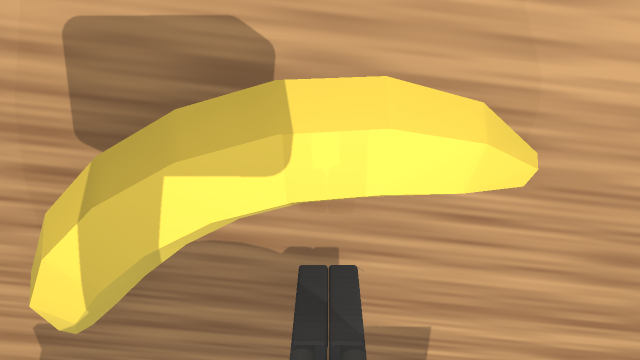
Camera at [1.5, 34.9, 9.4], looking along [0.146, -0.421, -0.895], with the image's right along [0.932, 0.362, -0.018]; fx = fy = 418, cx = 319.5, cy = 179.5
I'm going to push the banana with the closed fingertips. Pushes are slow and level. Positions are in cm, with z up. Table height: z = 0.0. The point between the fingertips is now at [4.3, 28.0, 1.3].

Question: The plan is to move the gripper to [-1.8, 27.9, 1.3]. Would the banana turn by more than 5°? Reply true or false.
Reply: true
